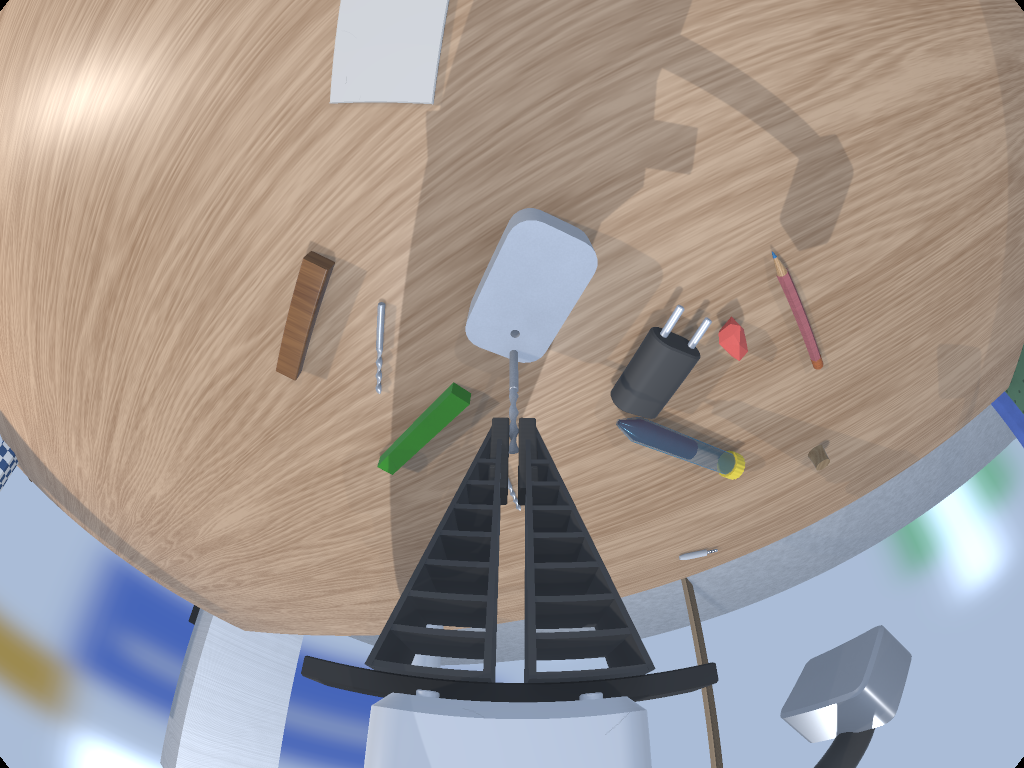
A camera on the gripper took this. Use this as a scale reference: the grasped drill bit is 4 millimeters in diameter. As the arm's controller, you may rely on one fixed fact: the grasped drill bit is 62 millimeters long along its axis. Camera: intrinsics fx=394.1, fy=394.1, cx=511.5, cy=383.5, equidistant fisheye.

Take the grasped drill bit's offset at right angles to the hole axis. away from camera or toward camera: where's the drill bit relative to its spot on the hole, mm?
away from camera, 10.7 mm
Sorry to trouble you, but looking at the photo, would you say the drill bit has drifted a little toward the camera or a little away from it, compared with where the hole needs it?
away
